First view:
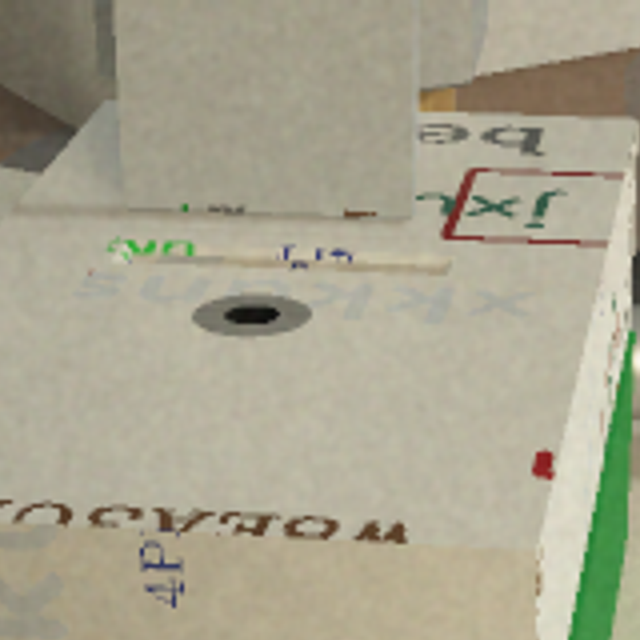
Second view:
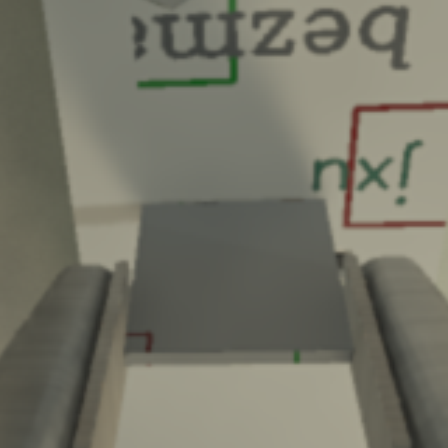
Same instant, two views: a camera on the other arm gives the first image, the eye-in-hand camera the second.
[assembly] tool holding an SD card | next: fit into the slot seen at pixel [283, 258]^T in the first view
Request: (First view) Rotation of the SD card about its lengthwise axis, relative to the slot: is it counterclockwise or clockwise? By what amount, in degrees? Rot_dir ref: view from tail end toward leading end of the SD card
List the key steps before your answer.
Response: Across its leading end, its midline runs from (126, 206) to (414, 218)
Matched to the slot, that would run from (126, 206) to (414, 218)
So it's rolled about 0°
Answer: 0°
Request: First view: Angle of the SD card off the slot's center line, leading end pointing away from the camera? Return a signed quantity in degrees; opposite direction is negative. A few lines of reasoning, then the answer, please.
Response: Leading end at (269, 212)
10 mm back along its center line: (267, 85)
If it were straight, that would be at (264, 88)
The difference has a component of 3.7 px farther from the camera
At about 3.51 px/mm, that's 3.7 / 3.51 = 1.1 mm
Its tail end leans asin(1.1 / 10) = 6° that way, so its leading end points closer to the camera
Answer: -6
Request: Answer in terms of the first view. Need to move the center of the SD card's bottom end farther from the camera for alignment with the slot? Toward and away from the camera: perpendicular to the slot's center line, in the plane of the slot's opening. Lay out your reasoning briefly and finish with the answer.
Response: The first view: leading end at (269, 212), slot at (283, 258)
The second view: leading end at (233, 207), slot at (255, 265)
Let g be the gap along the axis, d the offset away from the first view's camera, and s the offset to the right in the first view
s ≈ -0.9 mm
In the first view it looks 3.7 mm out along the axis: 0.95 g + 0.32 d = 3.7
In the second view it looks -7.8 mm out along the axis: 0.63 g - 0.77 d - 0.12 s = -7.8
Solving: g = 0.3 mm, d = 10.5 mm
Answer: No
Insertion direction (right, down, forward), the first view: [0.00, 0.82, 0.57]
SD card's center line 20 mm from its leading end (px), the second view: (235, 293)
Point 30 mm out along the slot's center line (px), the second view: (263, 429)
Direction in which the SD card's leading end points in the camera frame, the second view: [0.06, -0.58, 0.81]
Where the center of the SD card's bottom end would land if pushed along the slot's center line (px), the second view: (233, 206)
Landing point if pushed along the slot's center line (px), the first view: (269, 215)
